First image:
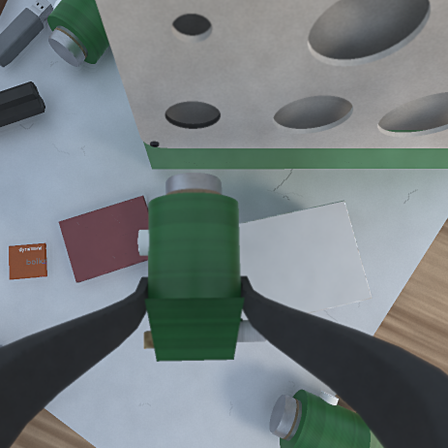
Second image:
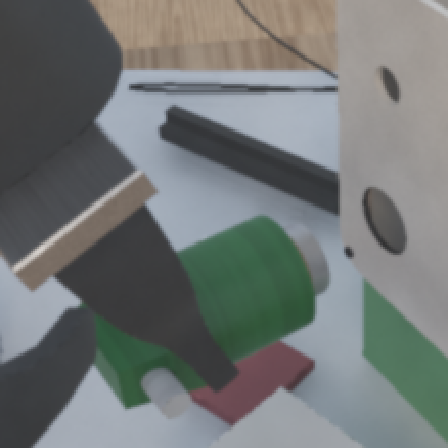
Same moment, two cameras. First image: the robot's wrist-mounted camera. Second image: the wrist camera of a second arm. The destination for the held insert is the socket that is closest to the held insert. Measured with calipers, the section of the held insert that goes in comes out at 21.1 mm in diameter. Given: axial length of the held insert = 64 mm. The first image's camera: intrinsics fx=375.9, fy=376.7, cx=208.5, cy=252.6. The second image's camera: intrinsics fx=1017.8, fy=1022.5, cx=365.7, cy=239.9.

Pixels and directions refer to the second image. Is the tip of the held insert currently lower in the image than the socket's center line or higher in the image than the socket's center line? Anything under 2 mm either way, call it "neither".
neither
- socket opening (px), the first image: (192, 116)
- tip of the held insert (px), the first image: (193, 181)
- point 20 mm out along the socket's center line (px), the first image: (193, 166)
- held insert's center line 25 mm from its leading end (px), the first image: (194, 247)
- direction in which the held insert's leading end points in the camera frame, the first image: [-0.02, -0.99, 0.13]
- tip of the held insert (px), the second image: (309, 257)
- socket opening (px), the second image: (384, 221)
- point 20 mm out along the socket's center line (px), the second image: (327, 248)
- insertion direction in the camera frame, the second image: [0.81, -0.39, 0.44]
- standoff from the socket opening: 26 mm
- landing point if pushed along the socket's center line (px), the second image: (384, 221)
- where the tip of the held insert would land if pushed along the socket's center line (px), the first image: (192, 116)
